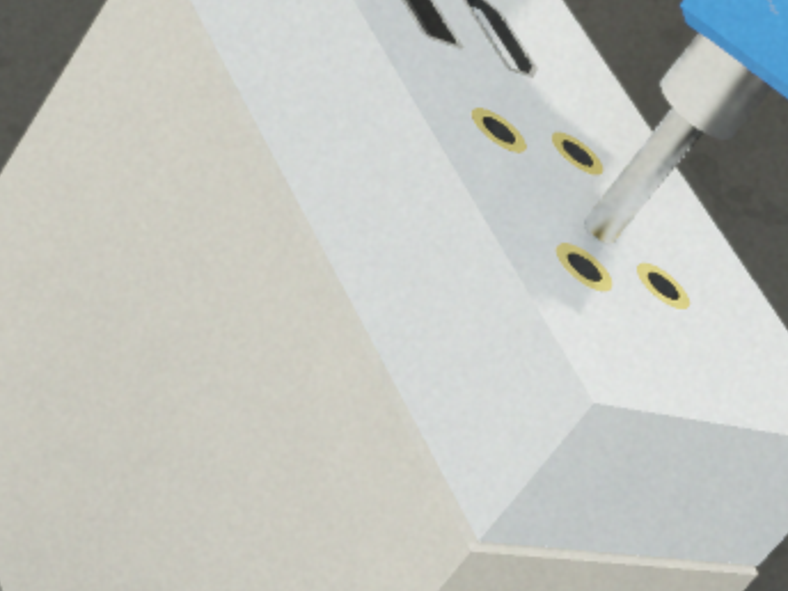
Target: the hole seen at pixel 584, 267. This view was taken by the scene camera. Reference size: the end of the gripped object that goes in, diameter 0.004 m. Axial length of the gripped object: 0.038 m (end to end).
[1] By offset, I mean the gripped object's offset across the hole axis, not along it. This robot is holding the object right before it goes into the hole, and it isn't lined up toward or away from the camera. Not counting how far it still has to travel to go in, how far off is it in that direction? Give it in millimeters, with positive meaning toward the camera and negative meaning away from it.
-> -6.1 mm
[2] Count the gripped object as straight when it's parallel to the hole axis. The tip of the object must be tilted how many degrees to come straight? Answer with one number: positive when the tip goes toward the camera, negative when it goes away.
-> +3°
